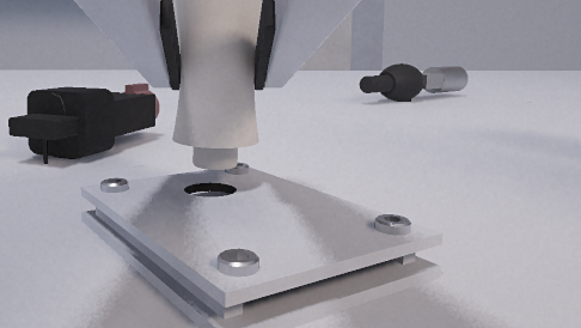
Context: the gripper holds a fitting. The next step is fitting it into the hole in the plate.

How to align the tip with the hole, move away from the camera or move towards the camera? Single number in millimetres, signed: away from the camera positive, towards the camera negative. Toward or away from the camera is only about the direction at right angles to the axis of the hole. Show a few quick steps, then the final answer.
Tip at [215, 164], hole at [210, 189]
Gap along the axis ≈ 4.3 mm
Pushed straight in, it lands at [214, 184]
Its miss has a component of 5.1 px away from the camera
Scale that way ≈ 1.23 px/mm
Offset = 5.1 / 1.23 = 4.1 mm
So: -4.1
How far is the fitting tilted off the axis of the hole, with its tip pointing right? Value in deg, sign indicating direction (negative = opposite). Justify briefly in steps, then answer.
Tip at [215, 164]
30 mm back along its center line: [218, 25]
If it were straight, that would be at [215, 25]
The difference has a component of 3.2 px right
At about 4.74 px/mm, that's 3.2 / 4.74 = 0.7 mm
Its tail end leans asin(0.7 / 30) = 1° that way, so its tip points left
So: -1
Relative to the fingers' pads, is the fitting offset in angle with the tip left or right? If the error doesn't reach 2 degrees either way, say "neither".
neither
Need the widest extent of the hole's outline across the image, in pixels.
53 px
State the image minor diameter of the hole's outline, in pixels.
14 px
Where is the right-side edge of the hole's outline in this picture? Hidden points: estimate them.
[236, 189]
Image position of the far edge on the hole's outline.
[210, 182]
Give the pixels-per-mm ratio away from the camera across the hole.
1.3
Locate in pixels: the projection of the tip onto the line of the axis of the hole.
[210, 169]
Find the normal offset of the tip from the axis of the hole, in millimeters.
4.3 mm
